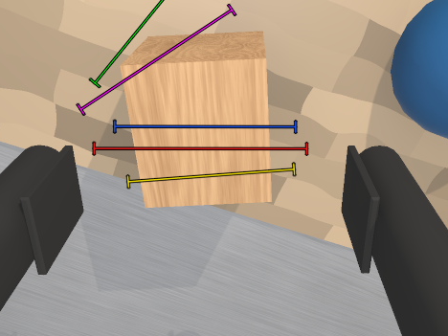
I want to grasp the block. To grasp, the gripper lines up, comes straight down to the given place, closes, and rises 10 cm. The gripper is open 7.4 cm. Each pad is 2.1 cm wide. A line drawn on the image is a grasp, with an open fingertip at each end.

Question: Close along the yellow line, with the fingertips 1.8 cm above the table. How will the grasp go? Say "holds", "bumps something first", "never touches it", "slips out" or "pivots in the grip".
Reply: holds
